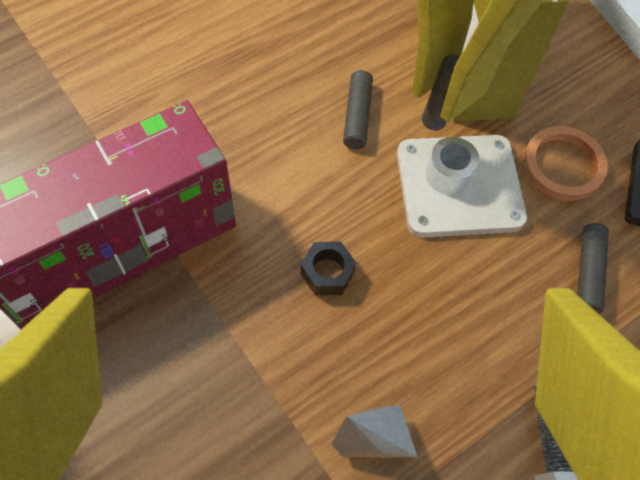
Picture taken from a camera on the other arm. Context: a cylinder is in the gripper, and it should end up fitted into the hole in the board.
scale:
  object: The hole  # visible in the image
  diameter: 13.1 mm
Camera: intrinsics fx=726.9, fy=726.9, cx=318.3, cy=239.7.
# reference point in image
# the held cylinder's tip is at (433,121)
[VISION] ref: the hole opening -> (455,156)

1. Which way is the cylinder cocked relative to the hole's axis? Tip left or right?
left
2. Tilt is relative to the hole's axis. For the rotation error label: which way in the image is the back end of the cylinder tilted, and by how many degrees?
Right, 3.0°
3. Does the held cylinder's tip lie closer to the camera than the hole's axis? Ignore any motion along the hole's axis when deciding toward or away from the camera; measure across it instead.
no
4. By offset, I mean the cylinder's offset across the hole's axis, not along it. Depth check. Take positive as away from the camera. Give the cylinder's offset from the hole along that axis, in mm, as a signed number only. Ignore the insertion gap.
+9
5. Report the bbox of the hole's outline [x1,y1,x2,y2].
[439, 143, 471, 170]
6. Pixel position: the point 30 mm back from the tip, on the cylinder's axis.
(451,76)
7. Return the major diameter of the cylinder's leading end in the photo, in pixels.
22 px
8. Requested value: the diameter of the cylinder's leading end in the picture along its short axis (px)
18 px
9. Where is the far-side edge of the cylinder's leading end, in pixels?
(436,112)
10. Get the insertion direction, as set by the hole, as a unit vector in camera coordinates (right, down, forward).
[-0.03, 0.44, 0.90]
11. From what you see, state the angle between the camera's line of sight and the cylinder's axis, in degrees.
35.7°
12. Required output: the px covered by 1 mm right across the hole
2.4
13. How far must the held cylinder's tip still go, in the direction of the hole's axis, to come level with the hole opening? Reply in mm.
6 mm
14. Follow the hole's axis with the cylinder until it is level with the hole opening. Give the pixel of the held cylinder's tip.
(431,130)
